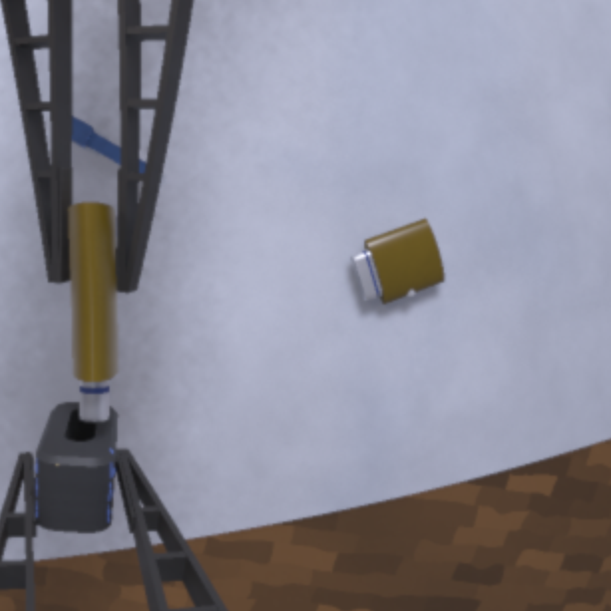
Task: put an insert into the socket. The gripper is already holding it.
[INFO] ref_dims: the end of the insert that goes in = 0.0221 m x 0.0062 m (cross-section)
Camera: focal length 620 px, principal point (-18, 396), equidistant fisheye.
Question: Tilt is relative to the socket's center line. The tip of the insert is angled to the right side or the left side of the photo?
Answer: It is angled to the right side.
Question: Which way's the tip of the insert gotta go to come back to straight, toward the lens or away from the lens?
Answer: Away
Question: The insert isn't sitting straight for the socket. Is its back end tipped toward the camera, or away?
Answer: Away
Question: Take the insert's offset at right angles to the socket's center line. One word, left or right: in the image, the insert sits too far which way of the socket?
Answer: right
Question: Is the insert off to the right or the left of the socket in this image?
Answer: The right
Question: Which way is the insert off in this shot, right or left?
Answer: It's off to the right.
